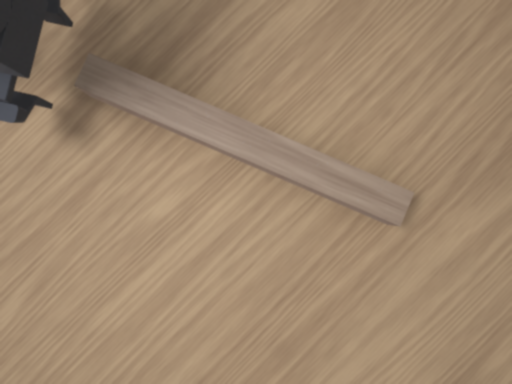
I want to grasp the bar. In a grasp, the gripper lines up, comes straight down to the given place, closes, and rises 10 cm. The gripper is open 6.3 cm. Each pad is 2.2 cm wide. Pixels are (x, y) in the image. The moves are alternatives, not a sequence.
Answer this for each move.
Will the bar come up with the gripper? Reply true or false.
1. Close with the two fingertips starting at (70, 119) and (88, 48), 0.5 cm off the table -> false
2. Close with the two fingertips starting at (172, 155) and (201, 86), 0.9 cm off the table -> true
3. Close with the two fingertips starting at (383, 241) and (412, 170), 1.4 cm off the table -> true
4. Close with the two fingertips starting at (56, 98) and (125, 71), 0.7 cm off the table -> false
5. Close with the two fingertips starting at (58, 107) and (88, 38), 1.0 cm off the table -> false
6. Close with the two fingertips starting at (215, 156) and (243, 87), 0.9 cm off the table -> true
